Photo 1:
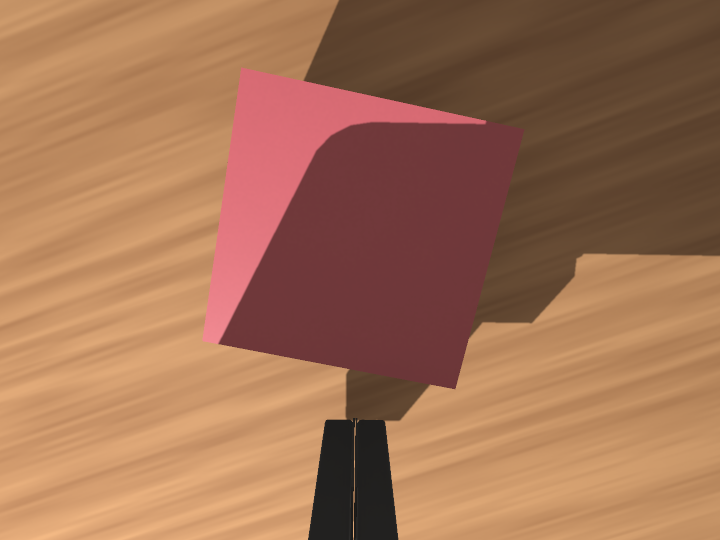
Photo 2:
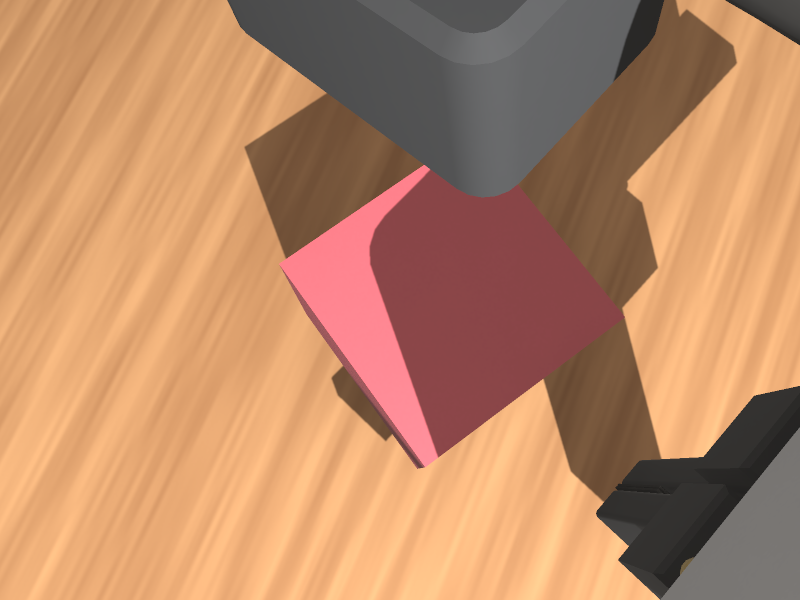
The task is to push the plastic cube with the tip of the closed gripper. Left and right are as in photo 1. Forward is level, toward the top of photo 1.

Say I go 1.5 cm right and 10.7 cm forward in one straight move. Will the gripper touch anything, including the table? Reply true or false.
true
